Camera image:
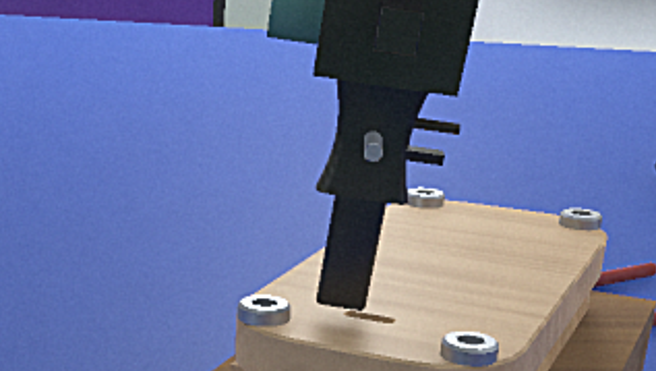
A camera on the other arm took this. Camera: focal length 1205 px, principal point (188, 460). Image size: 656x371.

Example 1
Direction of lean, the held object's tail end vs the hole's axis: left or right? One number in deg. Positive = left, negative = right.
-6
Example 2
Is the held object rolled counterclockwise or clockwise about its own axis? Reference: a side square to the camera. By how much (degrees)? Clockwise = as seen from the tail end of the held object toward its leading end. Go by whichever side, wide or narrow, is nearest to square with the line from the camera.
Counterclockwise, 3 deg
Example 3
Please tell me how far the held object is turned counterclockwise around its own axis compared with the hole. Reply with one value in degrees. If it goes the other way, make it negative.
+20
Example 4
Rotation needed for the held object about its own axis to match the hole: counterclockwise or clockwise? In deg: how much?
Clockwise, 20 deg
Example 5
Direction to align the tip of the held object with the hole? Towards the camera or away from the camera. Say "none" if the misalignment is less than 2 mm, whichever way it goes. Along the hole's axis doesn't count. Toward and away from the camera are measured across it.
none
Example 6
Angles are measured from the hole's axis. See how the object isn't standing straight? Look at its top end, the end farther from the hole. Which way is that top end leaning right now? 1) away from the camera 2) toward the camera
2
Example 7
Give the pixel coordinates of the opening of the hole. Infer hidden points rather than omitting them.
(369, 317)
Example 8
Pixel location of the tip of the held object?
(340, 305)
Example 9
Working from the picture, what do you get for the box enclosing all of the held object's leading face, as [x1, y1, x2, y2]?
[315, 299, 365, 310]
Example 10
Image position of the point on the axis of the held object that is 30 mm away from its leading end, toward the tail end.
(385, 67)
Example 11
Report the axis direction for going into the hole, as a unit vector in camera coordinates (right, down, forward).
[-0.03, 0.90, 0.44]
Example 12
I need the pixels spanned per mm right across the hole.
7.7
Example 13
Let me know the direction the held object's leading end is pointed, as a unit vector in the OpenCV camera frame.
[-0.12, 0.86, 0.49]
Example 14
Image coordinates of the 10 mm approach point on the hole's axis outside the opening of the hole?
(376, 241)
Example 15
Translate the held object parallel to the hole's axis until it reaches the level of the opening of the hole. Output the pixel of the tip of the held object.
(339, 317)
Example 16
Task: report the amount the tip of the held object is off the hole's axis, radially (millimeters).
4.0 mm
